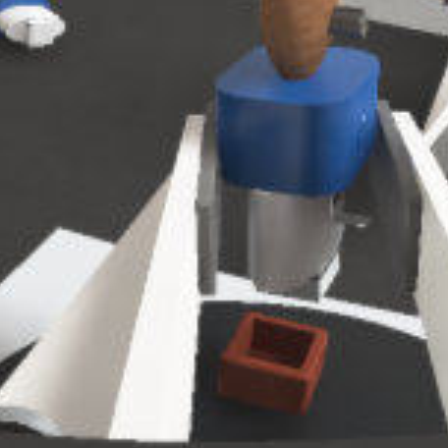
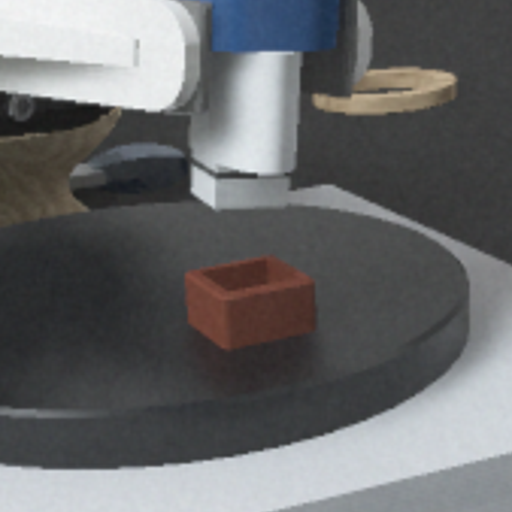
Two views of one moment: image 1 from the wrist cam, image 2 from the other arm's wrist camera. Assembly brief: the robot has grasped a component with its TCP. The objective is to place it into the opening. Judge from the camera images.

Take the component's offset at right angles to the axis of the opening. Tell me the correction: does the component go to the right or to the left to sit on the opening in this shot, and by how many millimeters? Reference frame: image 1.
To the left, 1.6 millimeters

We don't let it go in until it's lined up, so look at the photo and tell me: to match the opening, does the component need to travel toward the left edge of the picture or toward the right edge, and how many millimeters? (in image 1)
Toward the left edge, 1.6 mm

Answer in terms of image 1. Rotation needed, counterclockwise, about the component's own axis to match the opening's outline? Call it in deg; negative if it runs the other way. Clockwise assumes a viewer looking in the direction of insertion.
5

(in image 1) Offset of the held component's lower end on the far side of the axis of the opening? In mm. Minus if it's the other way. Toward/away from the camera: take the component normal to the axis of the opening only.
1.3

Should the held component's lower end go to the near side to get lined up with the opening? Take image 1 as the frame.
yes

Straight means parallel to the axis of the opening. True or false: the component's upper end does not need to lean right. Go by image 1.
false

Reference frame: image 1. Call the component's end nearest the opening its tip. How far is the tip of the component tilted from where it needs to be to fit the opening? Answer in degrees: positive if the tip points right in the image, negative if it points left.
+6°

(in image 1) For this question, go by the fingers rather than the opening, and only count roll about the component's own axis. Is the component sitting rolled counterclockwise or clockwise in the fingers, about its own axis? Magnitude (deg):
clockwise, 21°

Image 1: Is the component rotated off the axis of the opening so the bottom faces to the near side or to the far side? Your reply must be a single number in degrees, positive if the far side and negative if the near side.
-1

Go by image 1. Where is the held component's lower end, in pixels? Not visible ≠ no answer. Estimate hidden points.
(297, 281)

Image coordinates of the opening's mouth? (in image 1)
(276, 343)

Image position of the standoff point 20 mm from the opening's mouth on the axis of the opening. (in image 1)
(294, 220)

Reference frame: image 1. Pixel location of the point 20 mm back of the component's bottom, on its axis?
(298, 146)

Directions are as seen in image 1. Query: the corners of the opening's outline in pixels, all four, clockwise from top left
(254, 317), (316, 332), (301, 370), (234, 353)

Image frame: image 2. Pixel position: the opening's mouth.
(248, 274)

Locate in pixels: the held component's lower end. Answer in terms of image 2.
(238, 200)

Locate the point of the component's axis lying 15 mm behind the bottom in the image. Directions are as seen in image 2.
(244, 71)

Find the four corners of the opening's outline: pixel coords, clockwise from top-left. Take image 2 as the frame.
(199, 272), (266, 258), (299, 277), (228, 291)

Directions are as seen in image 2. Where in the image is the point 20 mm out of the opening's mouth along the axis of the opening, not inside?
(238, 111)

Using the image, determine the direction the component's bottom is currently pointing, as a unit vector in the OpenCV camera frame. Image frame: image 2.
[-0.01, 0.95, 0.32]

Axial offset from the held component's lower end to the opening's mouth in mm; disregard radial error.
9.8 mm

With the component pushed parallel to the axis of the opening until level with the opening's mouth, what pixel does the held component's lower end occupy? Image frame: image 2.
(243, 280)

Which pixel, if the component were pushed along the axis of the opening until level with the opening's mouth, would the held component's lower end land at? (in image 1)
(288, 339)
